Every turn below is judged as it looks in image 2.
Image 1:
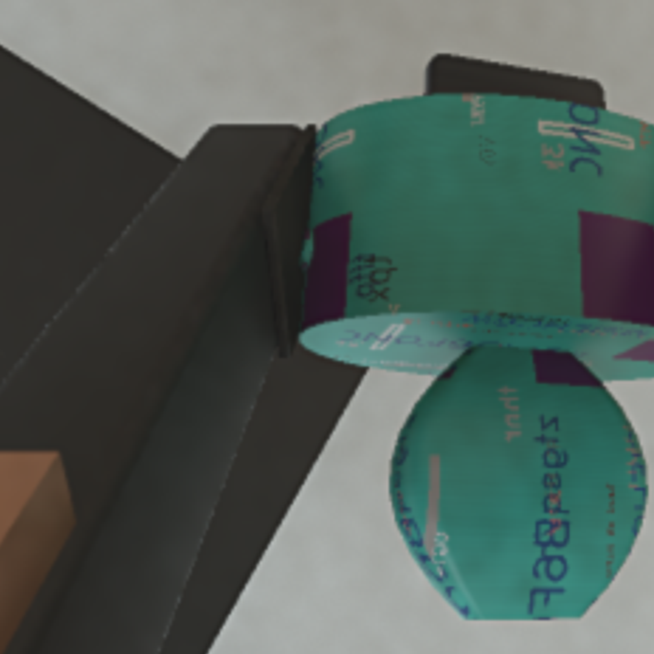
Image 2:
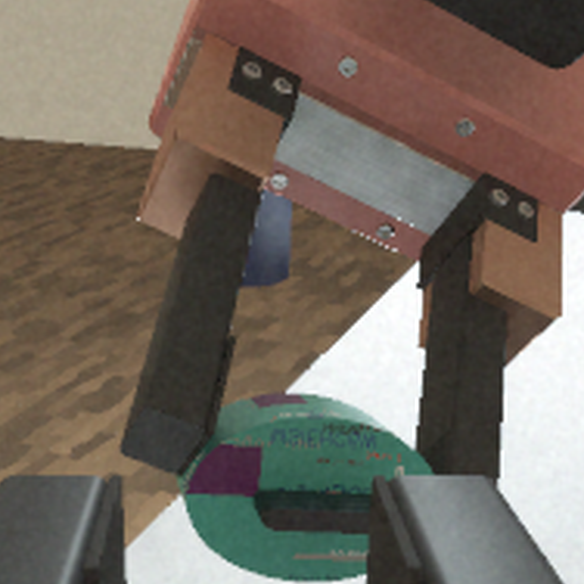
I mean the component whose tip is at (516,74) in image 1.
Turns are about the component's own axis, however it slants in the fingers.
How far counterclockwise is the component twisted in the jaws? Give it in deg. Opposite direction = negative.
+19
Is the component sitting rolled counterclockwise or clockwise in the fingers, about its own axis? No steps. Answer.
counterclockwise
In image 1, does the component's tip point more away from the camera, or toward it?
away
